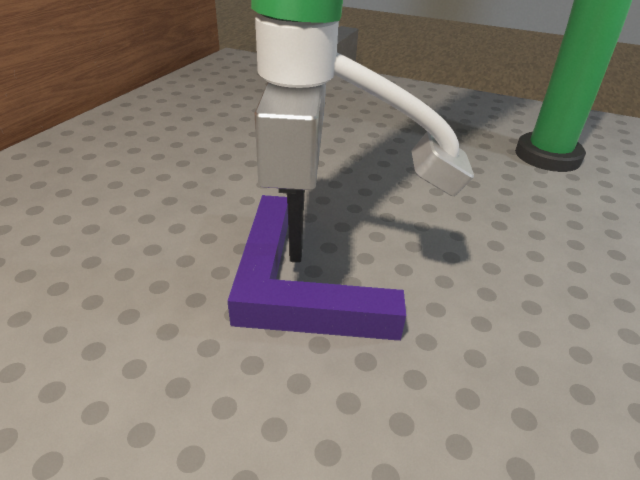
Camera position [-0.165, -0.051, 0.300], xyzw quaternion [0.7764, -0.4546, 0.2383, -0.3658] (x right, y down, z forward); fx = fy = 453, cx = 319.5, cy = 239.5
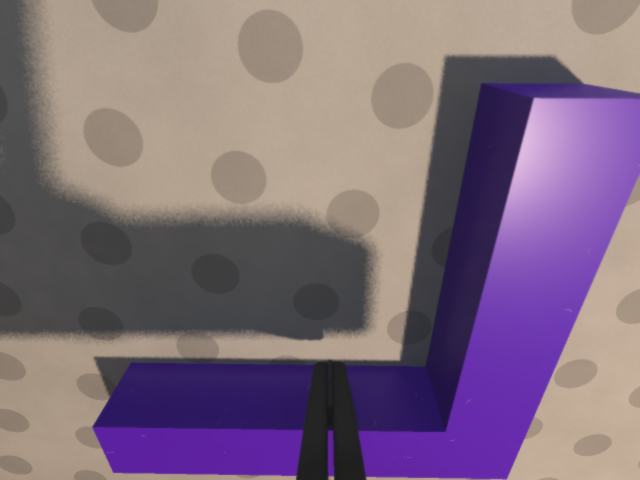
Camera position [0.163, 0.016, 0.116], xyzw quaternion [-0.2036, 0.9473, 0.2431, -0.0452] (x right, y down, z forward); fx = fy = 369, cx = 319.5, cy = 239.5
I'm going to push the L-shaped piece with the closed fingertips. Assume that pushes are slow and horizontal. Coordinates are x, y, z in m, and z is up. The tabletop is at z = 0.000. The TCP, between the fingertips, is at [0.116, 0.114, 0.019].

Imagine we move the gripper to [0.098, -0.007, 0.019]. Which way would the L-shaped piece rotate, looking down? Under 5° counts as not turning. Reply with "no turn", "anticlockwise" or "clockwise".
clockwise
